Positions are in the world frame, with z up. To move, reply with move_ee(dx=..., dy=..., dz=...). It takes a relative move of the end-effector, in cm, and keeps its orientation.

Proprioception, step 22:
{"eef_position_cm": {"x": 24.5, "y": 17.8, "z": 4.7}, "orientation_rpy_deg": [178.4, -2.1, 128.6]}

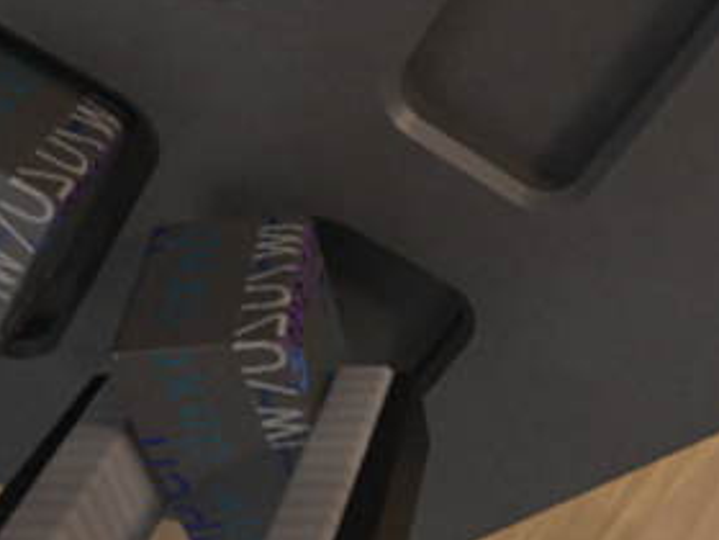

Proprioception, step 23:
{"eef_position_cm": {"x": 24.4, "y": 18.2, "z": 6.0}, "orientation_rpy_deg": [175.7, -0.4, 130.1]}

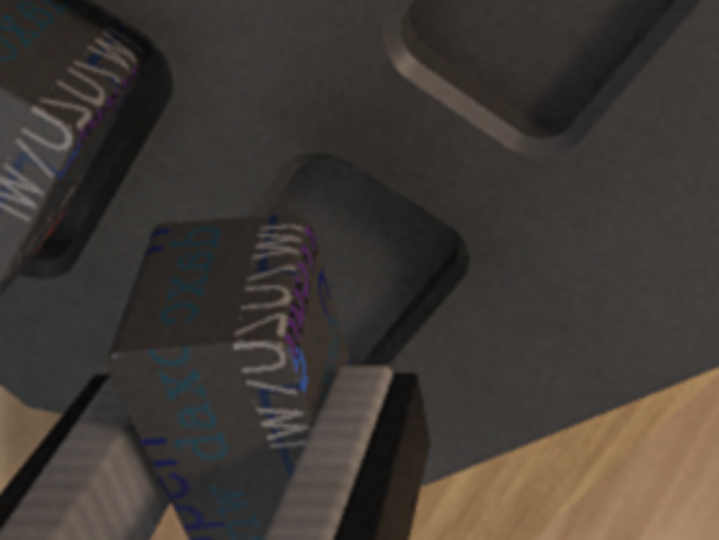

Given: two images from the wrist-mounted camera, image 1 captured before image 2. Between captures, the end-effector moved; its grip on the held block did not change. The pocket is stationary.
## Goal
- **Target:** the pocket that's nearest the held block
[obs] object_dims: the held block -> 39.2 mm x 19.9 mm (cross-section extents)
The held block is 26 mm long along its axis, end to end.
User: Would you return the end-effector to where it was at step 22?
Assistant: move_ee(dx=0.1, dy=-0.4, dz=-1.3)

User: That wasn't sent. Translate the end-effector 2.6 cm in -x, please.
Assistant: move_ee(dx=-2.6, dy=0.0, dz=0.0)

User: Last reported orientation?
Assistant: [175.7, -0.4, 130.1]
